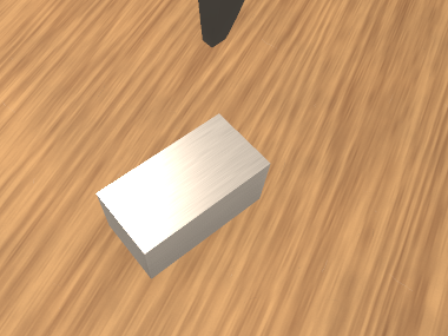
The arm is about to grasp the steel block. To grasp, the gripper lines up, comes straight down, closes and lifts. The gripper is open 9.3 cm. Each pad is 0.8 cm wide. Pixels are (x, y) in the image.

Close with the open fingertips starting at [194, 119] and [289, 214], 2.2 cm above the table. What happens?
It swings in the fingers, since they grip too far from its center of mass.
